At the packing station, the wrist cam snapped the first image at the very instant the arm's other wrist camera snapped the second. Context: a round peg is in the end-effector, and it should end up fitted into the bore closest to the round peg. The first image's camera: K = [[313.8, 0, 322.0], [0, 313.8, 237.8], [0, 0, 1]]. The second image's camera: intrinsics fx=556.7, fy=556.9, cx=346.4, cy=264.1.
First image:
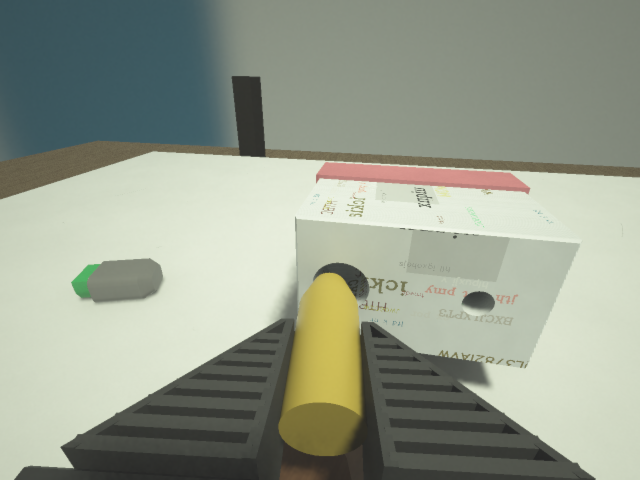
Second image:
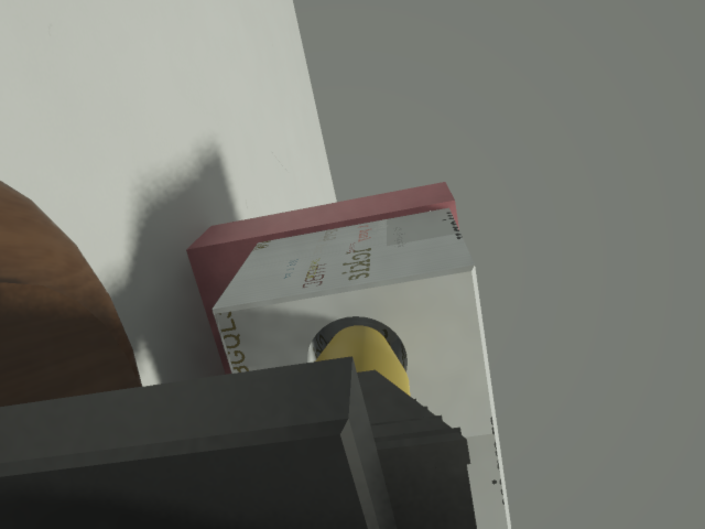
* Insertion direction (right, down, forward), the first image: [0.18, -0.44, 0.88]
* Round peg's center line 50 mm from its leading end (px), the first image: [323, 419]
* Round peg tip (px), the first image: [329, 286]
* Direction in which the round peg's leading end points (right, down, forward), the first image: [0.05, -0.47, 0.88]
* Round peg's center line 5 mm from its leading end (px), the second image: [358, 365]
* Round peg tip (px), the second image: [359, 350]
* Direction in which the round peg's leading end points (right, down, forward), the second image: [0.05, -0.47, 0.88]
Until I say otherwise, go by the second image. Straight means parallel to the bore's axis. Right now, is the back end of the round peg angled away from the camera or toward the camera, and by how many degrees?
Away from the camera, 8 degrees
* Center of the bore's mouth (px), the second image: [357, 361]
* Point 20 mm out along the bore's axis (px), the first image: [332, 324]
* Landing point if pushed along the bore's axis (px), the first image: [330, 283]
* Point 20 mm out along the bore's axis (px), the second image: [352, 418]
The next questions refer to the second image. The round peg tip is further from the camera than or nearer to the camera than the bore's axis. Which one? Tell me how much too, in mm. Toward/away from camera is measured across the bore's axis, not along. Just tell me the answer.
Nearer, 4.0 mm
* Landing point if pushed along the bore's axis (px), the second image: [359, 345]
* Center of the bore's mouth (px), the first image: [340, 287]
